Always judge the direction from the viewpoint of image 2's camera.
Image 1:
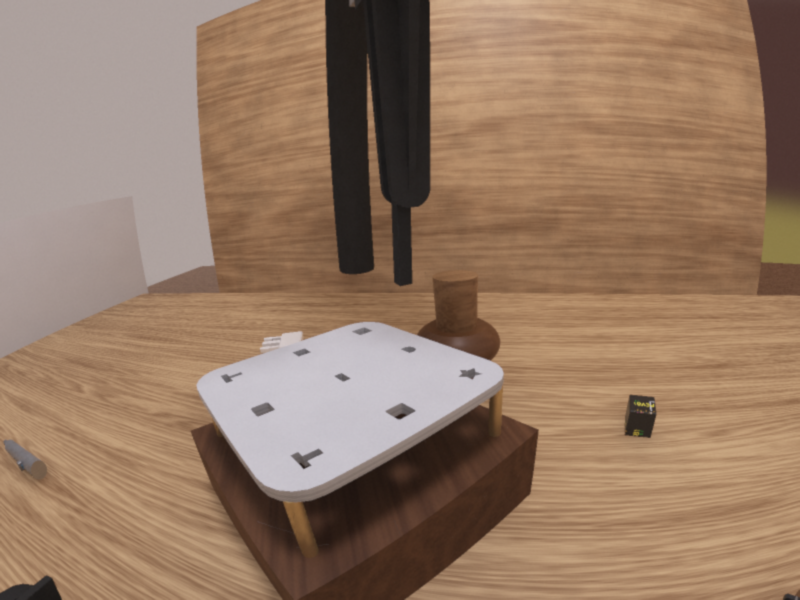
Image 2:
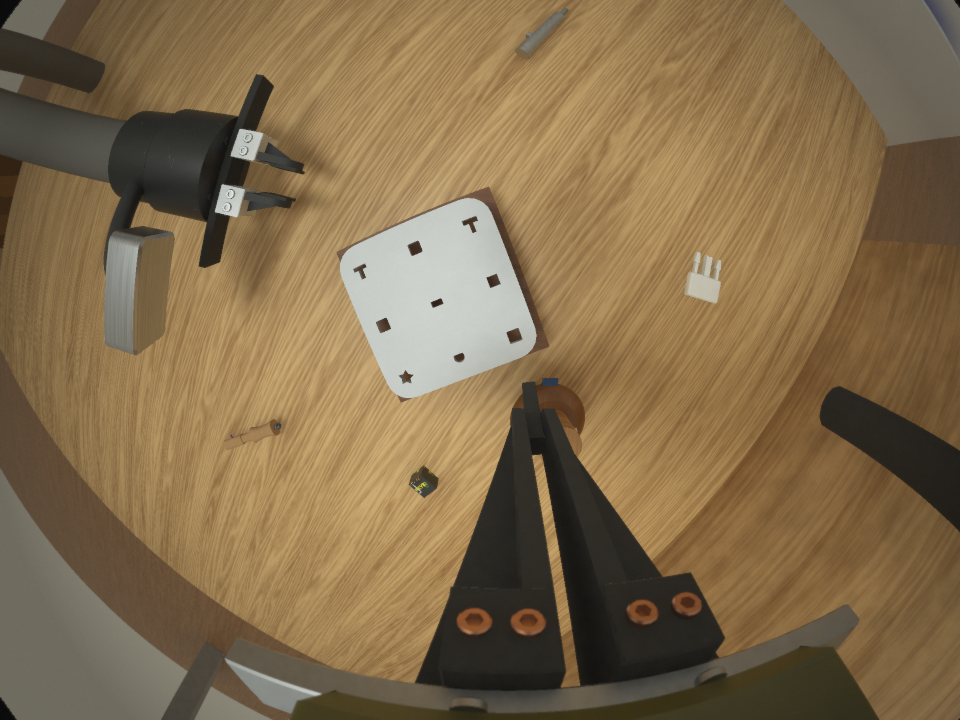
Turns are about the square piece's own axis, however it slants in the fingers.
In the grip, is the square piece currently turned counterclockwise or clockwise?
Counterclockwise
